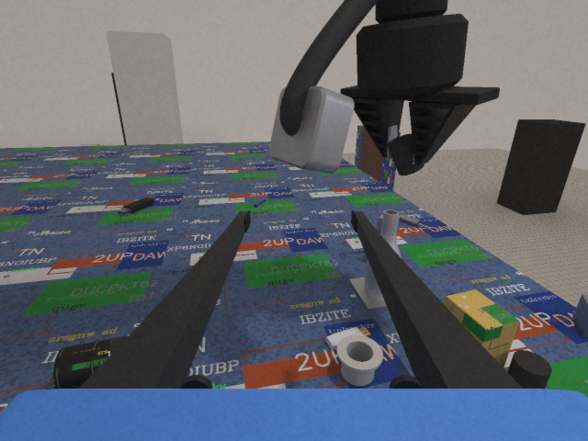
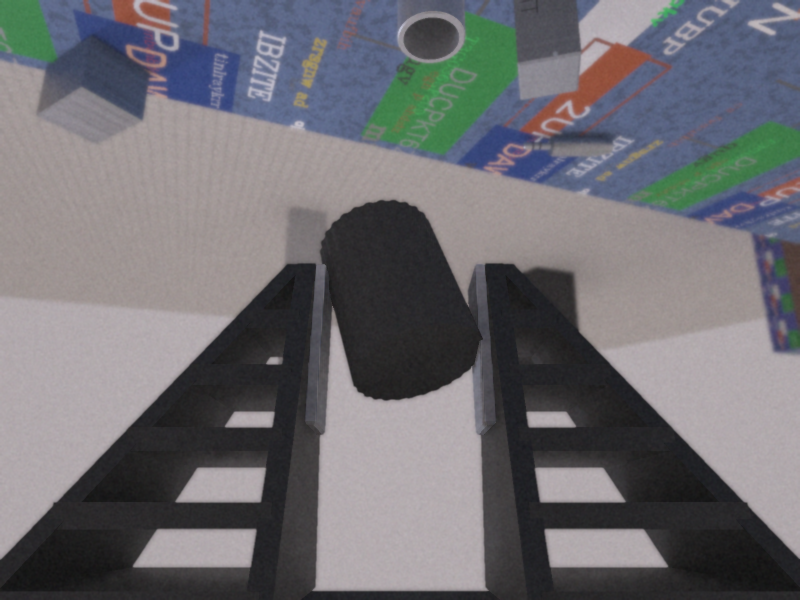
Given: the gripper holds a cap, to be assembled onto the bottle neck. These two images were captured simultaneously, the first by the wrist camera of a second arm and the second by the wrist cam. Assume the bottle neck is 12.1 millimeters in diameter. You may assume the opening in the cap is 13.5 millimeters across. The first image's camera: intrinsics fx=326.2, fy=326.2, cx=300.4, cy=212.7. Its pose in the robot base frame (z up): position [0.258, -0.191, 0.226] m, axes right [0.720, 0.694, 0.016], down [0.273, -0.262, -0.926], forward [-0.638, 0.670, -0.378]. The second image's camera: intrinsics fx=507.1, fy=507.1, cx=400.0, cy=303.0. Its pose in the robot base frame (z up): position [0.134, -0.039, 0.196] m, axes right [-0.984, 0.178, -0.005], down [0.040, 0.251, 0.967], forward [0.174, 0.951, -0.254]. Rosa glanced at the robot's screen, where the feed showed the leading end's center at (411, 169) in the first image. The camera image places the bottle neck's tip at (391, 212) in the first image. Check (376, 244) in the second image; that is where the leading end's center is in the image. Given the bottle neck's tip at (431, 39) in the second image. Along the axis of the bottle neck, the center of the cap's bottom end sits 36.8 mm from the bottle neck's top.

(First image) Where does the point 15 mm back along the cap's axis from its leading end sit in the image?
(404, 151)
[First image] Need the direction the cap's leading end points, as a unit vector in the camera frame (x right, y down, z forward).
[0.45, 0.83, 0.33]
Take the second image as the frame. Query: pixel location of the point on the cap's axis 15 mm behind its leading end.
(401, 313)
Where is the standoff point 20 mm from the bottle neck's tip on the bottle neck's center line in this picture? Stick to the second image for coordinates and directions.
(432, 139)
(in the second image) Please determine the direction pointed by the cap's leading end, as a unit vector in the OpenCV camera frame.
[-0.27, -0.77, 0.58]
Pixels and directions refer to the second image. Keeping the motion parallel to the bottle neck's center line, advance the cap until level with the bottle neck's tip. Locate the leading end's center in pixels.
(380, 59)
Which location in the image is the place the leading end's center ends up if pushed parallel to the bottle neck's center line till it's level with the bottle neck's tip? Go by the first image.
(404, 214)
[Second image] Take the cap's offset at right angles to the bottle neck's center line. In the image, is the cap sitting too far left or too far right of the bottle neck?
Left
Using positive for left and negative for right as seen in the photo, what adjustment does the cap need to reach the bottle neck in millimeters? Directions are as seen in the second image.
-9.3 mm
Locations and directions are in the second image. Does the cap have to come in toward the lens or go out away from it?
in
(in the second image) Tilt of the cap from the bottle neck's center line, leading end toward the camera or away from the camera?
away
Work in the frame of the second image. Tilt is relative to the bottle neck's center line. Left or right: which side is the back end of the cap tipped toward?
Right
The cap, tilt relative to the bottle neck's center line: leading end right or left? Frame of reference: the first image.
right
